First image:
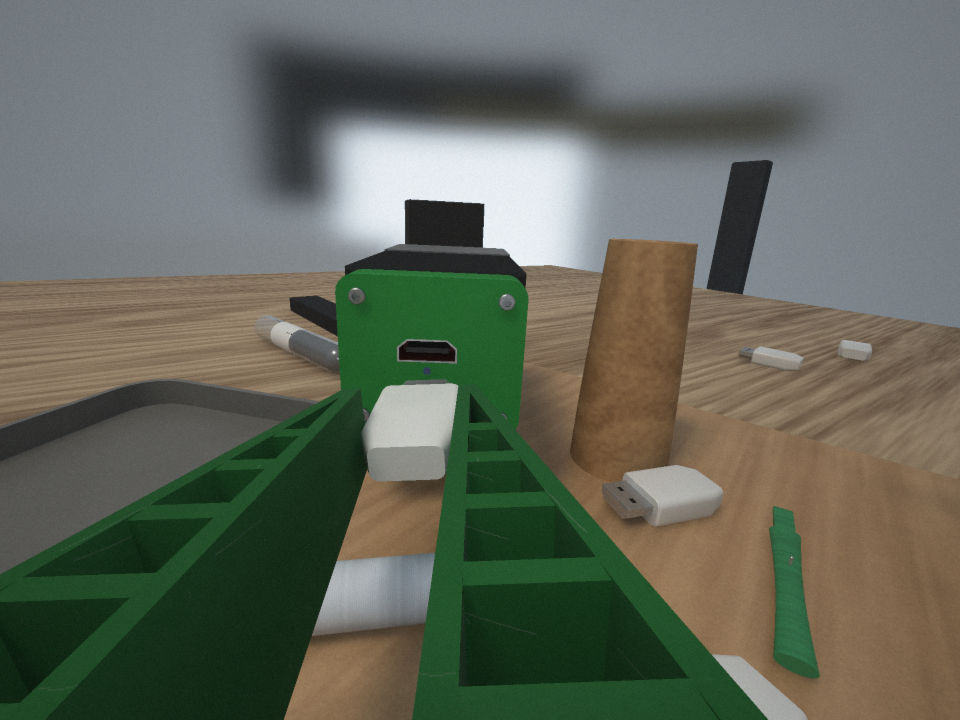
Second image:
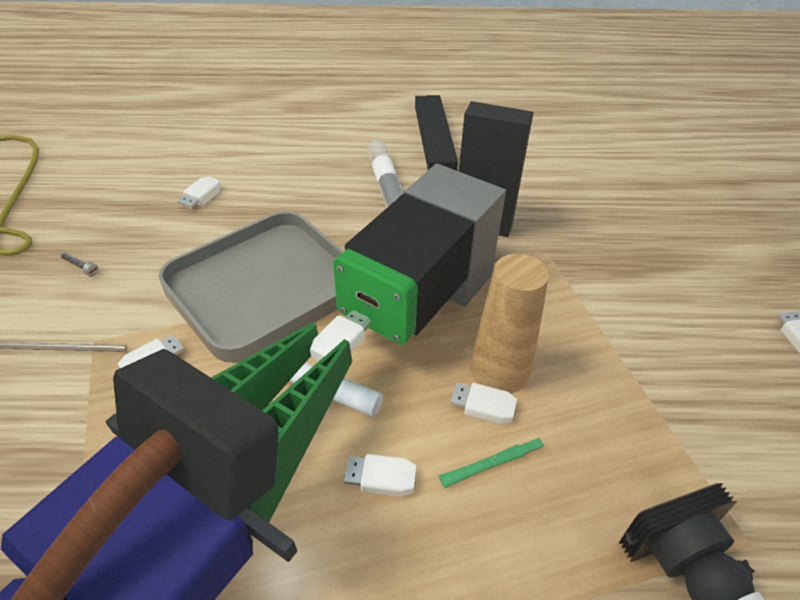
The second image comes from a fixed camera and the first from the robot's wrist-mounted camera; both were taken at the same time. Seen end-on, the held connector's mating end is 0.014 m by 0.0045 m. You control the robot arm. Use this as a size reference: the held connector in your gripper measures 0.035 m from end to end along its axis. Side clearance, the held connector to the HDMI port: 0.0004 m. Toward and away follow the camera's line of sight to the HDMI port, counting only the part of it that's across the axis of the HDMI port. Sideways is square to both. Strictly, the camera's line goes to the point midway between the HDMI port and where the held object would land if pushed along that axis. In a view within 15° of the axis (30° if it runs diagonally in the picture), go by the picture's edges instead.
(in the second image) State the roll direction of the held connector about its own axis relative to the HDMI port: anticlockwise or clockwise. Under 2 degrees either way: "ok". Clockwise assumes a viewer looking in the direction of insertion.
Anticlockwise
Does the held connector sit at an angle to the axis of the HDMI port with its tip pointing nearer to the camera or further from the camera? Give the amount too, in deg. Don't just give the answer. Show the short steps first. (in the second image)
Tip at (361, 316)
30 mm back along its center line: (327, 351)
If it were straight, that would be at (327, 350)
The difference has a component of 0.2 px further from the camera
At about 0.89 px/mm, that's 0.2 / 0.89 = 0.2 mm
Its tail end leans asin(0.2 / 30) = 0° that way
So: 0 degrees
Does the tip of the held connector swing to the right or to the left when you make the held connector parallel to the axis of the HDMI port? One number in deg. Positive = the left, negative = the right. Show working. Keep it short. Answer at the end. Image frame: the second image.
Tip at (361, 316)
30 mm back along its center line: (327, 351)
If it were straight, that would be at (327, 350)
The difference has a component of 0.0 px to the right
At about 1.9 px/mm, that's 0.0 / 1.9 = 0.0 mm
Its tail end leans asin(0.0 / 30) = 0° that way
So: 0
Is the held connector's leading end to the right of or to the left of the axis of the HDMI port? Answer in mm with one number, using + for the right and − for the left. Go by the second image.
4.4
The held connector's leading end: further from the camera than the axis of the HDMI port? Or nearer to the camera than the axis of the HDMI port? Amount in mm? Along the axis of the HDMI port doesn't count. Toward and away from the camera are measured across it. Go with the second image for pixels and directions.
Further, 6.2 mm
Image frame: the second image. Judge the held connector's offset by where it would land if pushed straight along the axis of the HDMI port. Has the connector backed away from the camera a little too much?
Yes
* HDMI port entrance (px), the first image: (427, 351)
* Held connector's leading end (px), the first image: (426, 387)
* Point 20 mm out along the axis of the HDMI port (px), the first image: (418, 377)
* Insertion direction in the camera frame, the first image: [-0.02, -0.31, 0.95]
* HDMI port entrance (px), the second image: (367, 299)
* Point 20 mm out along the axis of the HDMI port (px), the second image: (345, 321)
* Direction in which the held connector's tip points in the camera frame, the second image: [0.56, -0.59, 0.58]
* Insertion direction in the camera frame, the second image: [0.56, -0.59, 0.58]
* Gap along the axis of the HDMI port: 6.9 mm
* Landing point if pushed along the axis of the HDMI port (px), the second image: (368, 308)
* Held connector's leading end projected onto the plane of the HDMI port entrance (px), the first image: (429, 378)
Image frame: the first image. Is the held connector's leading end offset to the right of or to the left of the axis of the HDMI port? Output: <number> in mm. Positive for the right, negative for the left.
2.6
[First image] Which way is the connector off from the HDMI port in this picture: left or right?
right
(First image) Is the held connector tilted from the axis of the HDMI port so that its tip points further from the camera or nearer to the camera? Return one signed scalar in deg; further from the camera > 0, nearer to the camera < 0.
0
